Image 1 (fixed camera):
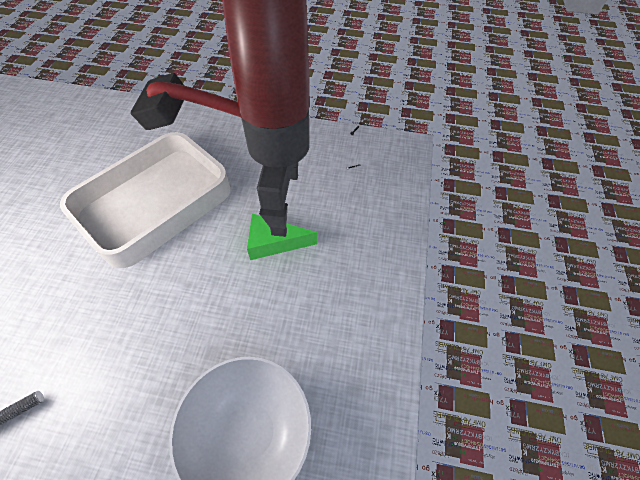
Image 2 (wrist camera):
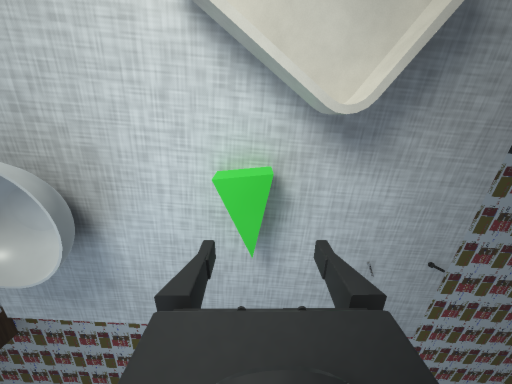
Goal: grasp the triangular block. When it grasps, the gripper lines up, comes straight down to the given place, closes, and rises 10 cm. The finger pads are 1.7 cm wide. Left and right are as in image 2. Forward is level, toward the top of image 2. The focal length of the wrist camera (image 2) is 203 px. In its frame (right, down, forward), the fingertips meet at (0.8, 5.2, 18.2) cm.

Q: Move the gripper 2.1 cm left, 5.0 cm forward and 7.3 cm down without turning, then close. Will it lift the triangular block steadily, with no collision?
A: Yes

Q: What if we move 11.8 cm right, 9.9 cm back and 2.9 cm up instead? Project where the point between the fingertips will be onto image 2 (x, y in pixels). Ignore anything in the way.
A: (390, 355)

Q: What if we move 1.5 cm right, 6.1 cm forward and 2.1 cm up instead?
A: (289, 194)

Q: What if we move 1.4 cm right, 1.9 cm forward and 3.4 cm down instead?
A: (277, 213)
